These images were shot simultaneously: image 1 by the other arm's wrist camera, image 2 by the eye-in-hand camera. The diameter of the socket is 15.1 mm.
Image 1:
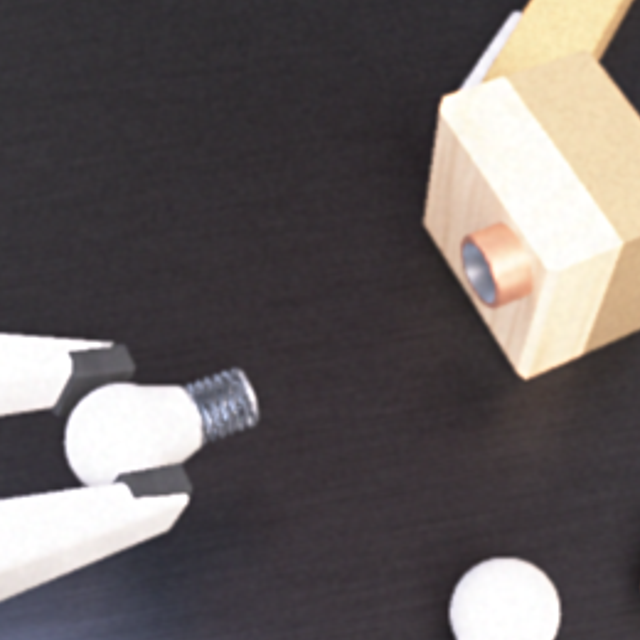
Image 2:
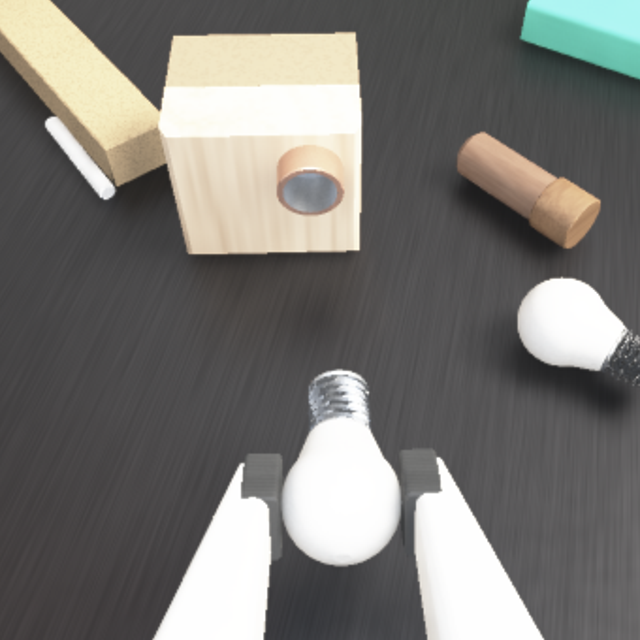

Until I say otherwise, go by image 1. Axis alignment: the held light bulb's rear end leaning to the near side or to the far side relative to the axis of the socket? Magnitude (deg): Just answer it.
Near side, 5°

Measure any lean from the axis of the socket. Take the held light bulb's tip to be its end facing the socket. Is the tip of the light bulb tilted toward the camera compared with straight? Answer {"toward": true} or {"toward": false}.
{"toward": false}

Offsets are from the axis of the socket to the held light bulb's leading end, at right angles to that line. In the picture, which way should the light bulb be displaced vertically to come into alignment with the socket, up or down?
Up

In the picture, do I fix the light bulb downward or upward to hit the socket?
Fix it upward in the picture.

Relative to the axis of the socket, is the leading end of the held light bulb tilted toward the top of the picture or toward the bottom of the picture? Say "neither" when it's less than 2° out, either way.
Down

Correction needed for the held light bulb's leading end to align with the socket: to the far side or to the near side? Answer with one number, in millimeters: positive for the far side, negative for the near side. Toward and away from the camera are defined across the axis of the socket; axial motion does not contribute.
2
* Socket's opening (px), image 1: (478, 272)
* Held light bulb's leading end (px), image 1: (246, 396)
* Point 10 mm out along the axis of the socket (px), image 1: (441, 288)
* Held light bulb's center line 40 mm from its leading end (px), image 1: (78, 457)
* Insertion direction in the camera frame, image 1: [0.89, -0.39, 0.23]
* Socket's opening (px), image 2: (310, 193)
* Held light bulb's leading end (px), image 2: (338, 387)
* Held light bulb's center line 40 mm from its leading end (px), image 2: (342, 549)
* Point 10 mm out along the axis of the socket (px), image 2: (310, 219)
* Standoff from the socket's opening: 63 mm
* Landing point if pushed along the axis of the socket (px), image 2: (332, 193)
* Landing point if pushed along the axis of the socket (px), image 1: (491, 293)
